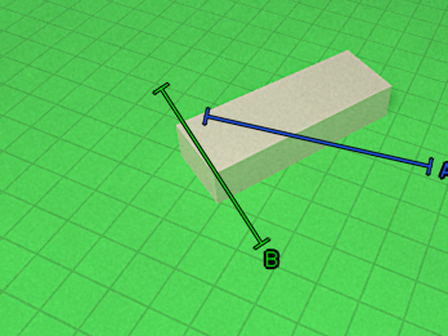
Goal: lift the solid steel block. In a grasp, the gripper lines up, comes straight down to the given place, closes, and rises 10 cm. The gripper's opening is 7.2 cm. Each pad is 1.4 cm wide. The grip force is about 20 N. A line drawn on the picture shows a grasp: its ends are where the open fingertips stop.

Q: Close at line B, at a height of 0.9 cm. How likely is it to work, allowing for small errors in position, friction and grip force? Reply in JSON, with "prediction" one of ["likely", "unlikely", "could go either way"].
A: {"prediction": "likely"}
